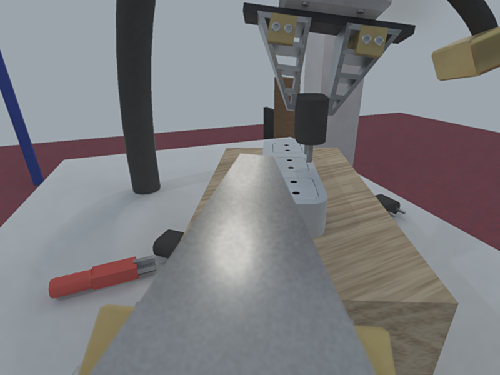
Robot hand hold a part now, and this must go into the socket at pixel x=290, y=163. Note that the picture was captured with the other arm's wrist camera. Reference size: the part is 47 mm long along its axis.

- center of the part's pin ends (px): [307, 157]
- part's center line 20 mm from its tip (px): [309, 132]
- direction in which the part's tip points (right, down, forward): [0.02, 0.92, 0.40]
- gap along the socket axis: 10.2 mm
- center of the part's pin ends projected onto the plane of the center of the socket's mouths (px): [307, 170]

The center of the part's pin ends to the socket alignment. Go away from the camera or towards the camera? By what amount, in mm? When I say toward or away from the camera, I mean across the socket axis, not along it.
Can't tell exactly from this view: somewhere between 7.0 mm away and 18.0 mm away. A closer look or another angle would help.

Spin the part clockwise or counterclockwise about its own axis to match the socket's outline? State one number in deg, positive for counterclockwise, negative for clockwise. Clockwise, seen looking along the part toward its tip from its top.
1

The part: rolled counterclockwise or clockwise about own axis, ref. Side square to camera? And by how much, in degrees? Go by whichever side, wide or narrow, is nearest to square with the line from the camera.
7° counterclockwise
